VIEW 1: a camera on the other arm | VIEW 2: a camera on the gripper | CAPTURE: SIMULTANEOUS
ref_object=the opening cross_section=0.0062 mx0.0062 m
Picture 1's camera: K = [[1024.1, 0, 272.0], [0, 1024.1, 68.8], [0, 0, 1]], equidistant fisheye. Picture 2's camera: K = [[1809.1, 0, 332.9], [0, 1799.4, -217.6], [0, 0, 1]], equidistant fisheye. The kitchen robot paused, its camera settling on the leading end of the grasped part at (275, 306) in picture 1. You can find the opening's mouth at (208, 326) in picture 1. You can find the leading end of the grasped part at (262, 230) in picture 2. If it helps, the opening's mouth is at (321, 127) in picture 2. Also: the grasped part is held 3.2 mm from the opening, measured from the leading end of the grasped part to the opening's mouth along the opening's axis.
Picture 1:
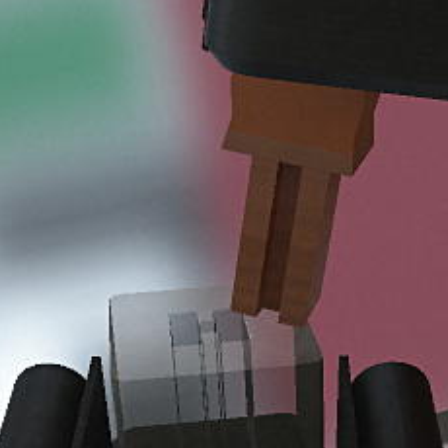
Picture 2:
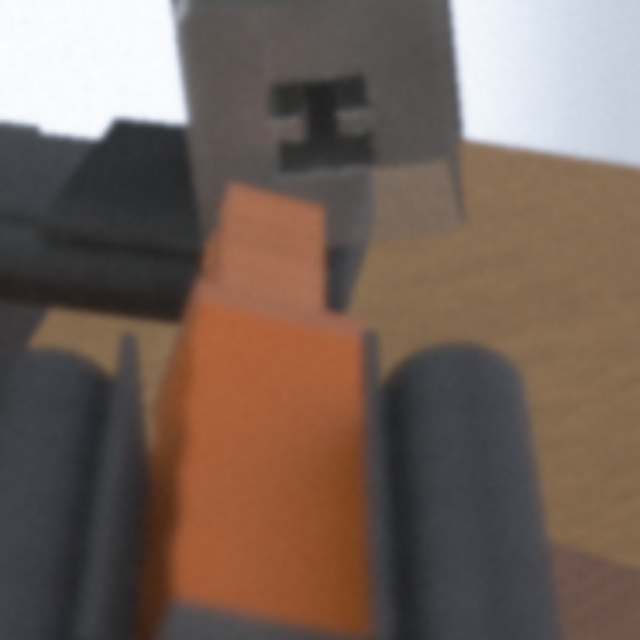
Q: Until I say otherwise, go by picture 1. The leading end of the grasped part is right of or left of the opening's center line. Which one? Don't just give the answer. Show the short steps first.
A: Tip at (275, 306), opening at (208, 326)
Gap along the axis ≈ 3.2 mm
Pushed straight in, it lands at (277, 342)
Its miss has a component of 68.0 px right
Scale that way ≈ 12.28 px/mm
Offset = 68.0 / 12.28 = 5.5 mm
Answer: right
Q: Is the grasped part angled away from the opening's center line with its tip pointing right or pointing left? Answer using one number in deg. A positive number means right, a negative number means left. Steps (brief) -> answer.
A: Tip at (275, 306)
10 mm back along its center line: (294, 188)
If it were straight, that would be at (270, 186)
The difference has a component of 23.4 px right
At about 13.21 px/mm, that's 23.4 / 13.21 = 1.8 mm
Its tail end leans asin(1.8 / 10) = 10° that way, so its tip points left
Answer: -10
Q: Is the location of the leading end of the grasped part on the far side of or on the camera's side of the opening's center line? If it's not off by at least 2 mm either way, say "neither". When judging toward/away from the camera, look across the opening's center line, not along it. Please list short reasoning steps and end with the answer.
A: Picture 1: tip at (275, 306), opening at (208, 326)
Picture 2: tip at (262, 230), opening at (321, 127)
Let g be the gap along the axis, d the offset away from picture 1's camera, and s the offset to the right in picture 1
s ≈ 5.5 mm
In picture 1 it looks 1.2 mm out along the axis: 0.9 g + 0.44 d - 0.02 s = 1.2
In picture 2 it looks -4.0 mm across the axis (right is positive): 1.0 d - 0.05 s = -4.0
Solving: g = 3.3 mm, d = -3.7 mm
Answer: camera's side
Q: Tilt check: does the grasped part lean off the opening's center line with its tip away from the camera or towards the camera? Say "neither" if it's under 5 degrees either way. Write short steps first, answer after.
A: If it were straight, the grasped part would be seen about 65° from end-on
It's seen about 65° from end-on
Its tail end leans 65 - 65 = 0°
Answer: neither
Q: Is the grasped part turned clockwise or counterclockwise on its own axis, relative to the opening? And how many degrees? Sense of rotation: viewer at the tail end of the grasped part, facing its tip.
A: clockwise, 24 degrees
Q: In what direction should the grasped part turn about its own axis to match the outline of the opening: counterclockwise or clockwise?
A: counterclockwise
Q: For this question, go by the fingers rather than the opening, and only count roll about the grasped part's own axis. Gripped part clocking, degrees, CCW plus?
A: -19°
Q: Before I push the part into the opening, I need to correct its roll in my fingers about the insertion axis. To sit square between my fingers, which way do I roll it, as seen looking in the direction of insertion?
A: Counterclockwise
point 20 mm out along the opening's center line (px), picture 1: (193, 92)
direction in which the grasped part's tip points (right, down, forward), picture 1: [-0.14, 0.97, 0.21]
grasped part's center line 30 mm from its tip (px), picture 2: (248, 581)
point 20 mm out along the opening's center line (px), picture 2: (330, 266)
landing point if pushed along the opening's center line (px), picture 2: (263, 209)
